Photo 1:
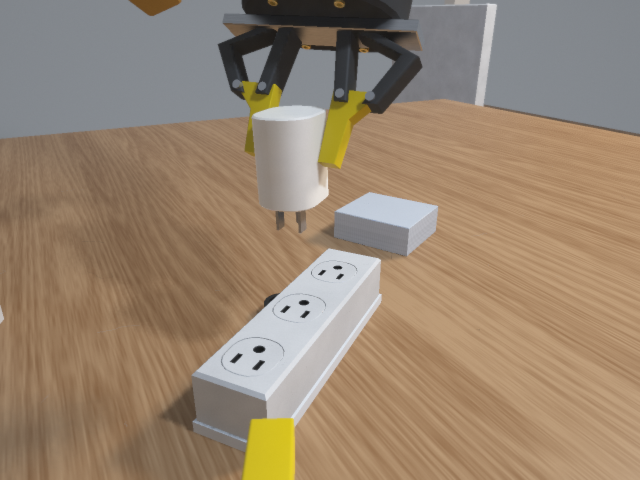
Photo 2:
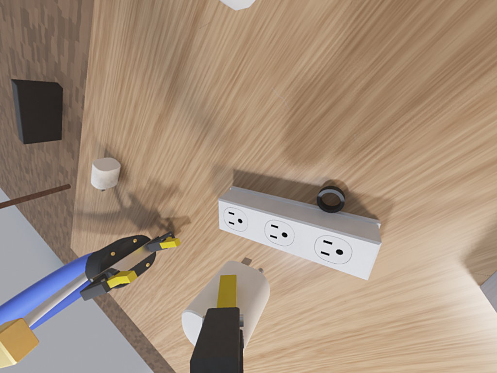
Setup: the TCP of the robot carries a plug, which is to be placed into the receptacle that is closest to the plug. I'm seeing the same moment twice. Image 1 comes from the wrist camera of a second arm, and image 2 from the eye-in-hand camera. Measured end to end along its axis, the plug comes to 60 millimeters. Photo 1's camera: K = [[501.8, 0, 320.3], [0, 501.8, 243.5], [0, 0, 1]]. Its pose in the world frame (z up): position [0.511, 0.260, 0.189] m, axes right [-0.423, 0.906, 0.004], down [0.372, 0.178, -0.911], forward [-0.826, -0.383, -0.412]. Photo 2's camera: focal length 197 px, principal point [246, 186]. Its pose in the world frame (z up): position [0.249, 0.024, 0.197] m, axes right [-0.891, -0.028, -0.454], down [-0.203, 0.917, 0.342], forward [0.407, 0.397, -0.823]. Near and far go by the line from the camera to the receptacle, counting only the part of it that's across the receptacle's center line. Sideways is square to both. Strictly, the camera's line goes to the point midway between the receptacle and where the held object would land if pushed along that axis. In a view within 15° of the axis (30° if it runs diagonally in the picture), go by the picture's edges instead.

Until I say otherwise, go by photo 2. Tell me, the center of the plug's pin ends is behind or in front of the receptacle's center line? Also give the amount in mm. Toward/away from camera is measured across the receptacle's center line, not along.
behind, 1 mm

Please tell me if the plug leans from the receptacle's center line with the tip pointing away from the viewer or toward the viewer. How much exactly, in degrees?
away, 2°
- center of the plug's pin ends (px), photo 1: [295, 226]
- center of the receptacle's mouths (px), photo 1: [299, 307]
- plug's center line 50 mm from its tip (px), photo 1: [290, 131]
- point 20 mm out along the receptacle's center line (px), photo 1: [298, 276]
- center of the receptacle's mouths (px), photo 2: [278, 233]
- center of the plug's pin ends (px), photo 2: [254, 267]
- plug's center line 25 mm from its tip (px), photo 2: [238, 291]
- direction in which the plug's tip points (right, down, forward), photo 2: [0.46, -0.31, 0.83]
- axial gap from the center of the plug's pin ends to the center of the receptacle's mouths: 52 mm
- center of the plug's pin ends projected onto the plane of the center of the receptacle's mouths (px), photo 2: [275, 232]
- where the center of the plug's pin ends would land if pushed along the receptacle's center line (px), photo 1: [297, 310]
